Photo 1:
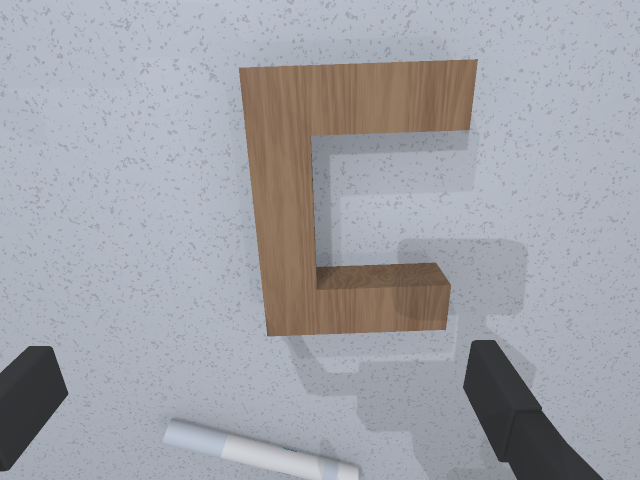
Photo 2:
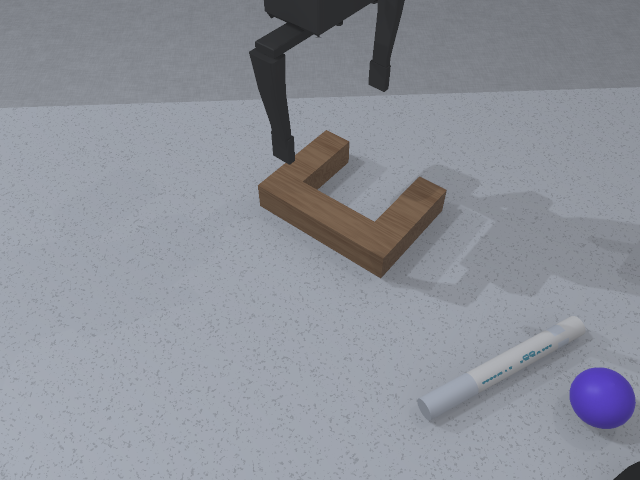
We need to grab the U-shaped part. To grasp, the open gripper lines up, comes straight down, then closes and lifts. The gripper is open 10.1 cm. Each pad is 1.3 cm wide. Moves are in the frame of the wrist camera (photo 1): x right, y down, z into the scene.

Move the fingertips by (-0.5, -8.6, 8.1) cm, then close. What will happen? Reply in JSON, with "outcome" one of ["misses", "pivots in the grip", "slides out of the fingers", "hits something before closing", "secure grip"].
{"outcome": "hits something before closing"}

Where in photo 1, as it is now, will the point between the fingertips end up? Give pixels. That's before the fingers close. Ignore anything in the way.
(280, 125)

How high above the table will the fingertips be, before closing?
1.3 cm

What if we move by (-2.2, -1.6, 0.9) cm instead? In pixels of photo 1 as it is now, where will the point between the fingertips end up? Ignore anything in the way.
(191, 299)
